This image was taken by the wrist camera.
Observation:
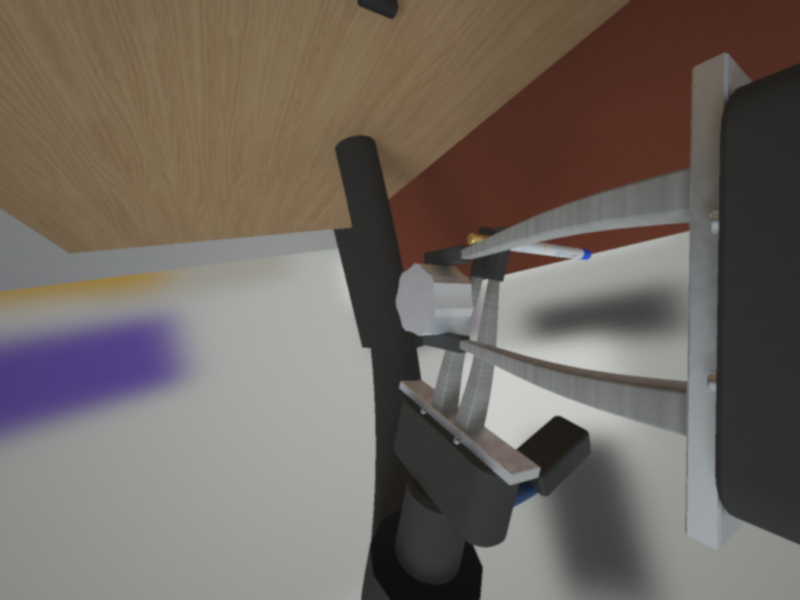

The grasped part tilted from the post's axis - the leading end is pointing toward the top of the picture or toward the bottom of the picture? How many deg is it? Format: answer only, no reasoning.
up, 0.3°
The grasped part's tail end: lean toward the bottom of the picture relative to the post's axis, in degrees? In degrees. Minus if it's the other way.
+0.3
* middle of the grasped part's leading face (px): (450, 299)
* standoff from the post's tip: 1.21 cm
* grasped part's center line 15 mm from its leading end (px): (427, 299)
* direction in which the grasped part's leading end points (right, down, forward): [0.86, 0.00, 0.52]
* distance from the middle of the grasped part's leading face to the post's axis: 3.39 cm
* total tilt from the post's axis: 0.8°
